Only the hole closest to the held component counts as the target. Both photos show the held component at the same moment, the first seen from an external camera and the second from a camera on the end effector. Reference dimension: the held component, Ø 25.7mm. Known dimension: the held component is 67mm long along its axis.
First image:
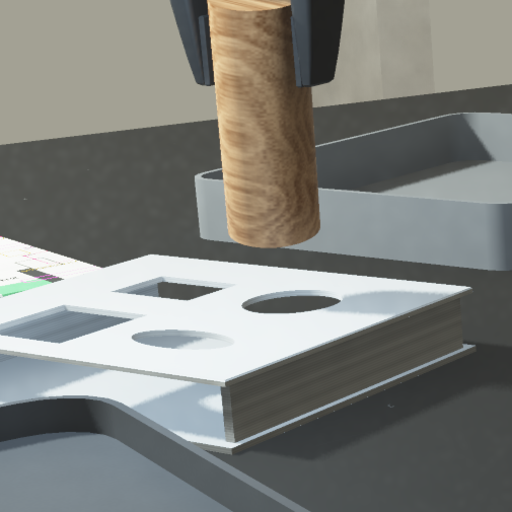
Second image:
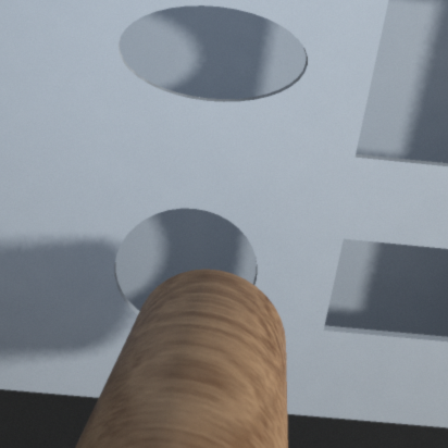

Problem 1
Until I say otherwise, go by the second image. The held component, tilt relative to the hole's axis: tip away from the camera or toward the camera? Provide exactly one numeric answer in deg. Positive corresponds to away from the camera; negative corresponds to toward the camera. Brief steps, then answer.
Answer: Tip at (209, 341)
20 mm back along its center line: (194, 411)
If it were straight, that would be at (214, 434)
The difference has a component of 20.7 px toward the camera
At about 5.58 px/mm, that's 20.7 / 5.58 = 3.7 mm
Its back end leans asin(3.7 / 20) = 11° that way, so its tip points away from the camera
So: 11
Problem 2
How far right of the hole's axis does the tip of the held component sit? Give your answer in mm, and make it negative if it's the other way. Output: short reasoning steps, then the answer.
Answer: Tip at (209, 341), hole at (185, 272)
Gap along the axis ≈ 20.7 mm
Pushed straight in, it lands at (205, 272)
Its miss has a component of 20.0 px right
Scale that way ≈ 5.01 px/mm
Offset = 20.0 / 5.01 = 4.0 mm
So: 4.0
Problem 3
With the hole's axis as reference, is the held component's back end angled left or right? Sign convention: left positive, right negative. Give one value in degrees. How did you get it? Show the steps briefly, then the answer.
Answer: Tip at (209, 341)
20 mm back along its center line: (194, 411)
If it were straight, that would be at (214, 434)
The difference has a component of 19.5 px left
At about 7.14 px/mm, that's 19.5 / 7.14 = 2.7 mm
Its back end leans asin(2.7 / 20) = 8° that way, so its tip points right
So: 8
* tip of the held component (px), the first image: (274, 228)
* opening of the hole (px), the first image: (292, 301)
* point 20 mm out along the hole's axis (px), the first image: (286, 231)
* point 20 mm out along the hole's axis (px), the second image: (185, 337)
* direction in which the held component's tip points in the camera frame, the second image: [0.14, -0.16, 0.98]
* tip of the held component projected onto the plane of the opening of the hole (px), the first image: (280, 300)
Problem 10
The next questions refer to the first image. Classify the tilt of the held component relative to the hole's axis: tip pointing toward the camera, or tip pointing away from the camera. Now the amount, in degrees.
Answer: away, 13°
